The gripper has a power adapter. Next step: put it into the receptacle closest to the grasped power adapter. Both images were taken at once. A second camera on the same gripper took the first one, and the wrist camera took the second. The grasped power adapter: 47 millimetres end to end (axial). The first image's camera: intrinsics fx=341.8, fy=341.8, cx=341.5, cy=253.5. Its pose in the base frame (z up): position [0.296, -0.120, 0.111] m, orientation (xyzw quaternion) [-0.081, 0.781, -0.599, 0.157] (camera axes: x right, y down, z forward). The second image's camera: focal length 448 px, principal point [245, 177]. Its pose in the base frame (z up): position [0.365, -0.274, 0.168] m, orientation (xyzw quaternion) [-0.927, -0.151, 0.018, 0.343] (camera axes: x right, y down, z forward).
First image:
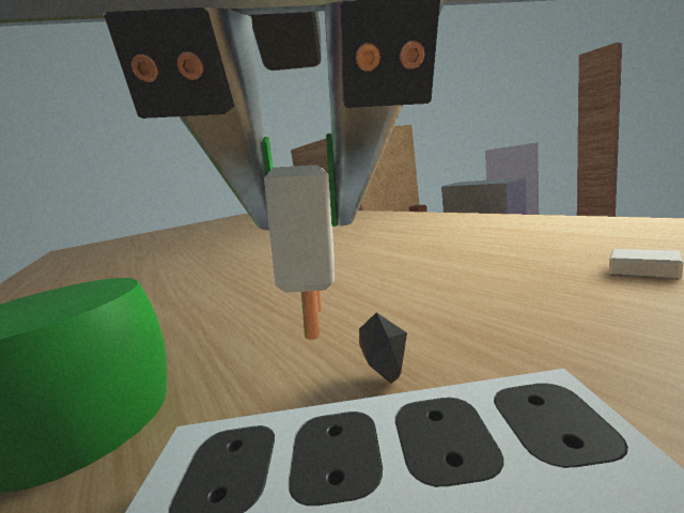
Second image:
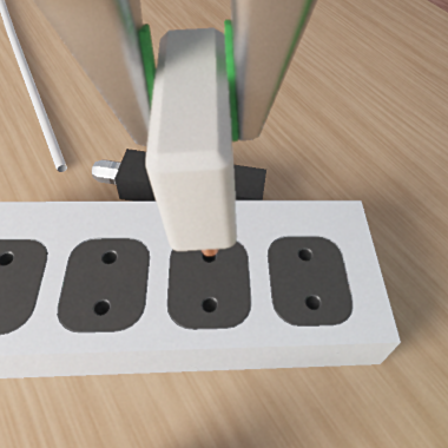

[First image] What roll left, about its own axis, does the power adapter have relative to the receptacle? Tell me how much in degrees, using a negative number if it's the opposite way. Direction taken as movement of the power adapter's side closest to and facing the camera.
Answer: 0.0

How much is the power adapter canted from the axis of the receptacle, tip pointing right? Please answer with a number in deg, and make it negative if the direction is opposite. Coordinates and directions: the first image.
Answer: -5.4

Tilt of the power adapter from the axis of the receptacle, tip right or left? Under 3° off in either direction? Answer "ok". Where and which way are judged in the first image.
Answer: left

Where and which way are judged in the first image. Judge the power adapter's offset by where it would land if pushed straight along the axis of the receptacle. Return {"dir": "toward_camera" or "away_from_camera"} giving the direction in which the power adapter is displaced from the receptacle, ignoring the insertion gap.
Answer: {"dir": "away_from_camera"}

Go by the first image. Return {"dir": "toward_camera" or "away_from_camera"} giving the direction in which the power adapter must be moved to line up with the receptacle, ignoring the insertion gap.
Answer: {"dir": "toward_camera"}

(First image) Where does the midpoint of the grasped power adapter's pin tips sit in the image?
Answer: [314, 323]

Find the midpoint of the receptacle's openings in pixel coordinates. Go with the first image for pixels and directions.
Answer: [335, 451]

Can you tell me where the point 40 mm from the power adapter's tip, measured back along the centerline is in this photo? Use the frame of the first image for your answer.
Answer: [303, 192]

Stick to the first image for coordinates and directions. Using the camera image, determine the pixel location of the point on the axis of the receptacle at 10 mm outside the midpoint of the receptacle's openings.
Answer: [330, 425]

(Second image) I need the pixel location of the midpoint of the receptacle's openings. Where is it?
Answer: [209, 279]

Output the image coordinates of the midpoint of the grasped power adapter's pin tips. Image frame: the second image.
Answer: [210, 219]

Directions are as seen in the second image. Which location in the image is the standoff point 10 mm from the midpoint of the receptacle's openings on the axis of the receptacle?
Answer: [209, 265]

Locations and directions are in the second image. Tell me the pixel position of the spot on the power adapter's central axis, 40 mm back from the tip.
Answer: [193, 109]

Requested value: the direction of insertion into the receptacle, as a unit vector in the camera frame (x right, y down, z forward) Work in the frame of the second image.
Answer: [-0.07, 0.64, 0.76]

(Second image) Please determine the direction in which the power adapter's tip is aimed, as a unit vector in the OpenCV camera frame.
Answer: [0.02, 0.63, 0.77]

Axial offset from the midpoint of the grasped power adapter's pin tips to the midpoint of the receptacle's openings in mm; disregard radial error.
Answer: 43.9 mm

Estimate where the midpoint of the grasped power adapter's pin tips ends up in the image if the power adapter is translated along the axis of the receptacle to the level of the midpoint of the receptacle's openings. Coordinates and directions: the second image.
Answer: [208, 291]

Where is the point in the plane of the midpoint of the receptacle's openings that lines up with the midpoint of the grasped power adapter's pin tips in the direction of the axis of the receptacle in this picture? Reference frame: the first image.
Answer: [335, 440]

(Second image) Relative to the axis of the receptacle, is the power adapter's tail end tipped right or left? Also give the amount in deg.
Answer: left, 5.4°

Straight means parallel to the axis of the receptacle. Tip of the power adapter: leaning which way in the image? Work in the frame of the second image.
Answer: Right
